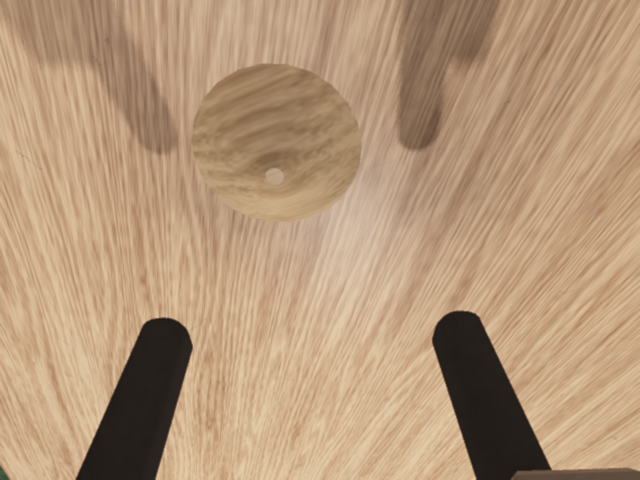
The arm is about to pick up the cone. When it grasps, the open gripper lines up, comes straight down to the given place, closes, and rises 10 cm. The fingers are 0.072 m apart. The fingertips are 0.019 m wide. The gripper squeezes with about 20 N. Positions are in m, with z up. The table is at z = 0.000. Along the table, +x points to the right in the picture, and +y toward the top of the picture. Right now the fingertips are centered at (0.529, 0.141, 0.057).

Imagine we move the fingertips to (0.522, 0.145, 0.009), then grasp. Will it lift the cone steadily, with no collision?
No
